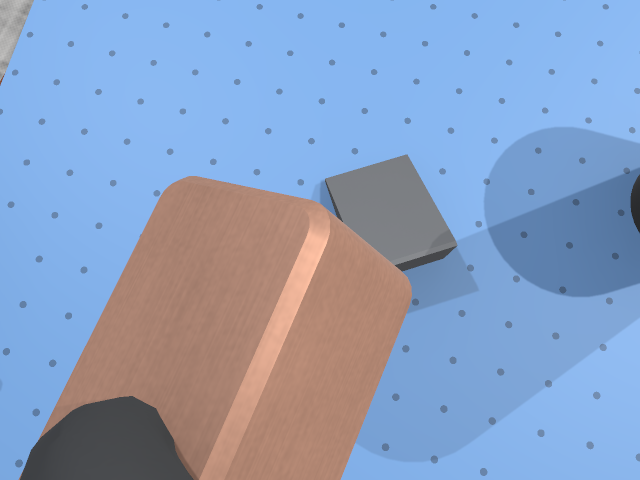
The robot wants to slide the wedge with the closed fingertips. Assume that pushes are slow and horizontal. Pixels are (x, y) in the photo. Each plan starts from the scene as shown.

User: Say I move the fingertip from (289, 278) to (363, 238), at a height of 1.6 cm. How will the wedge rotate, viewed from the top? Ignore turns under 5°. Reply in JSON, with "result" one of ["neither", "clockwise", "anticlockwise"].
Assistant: {"result": "neither"}

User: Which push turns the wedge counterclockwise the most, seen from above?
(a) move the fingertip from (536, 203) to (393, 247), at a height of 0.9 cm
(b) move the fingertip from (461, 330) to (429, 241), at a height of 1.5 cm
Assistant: (b)

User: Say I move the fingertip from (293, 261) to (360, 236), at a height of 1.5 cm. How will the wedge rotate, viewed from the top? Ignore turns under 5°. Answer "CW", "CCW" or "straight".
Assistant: straight
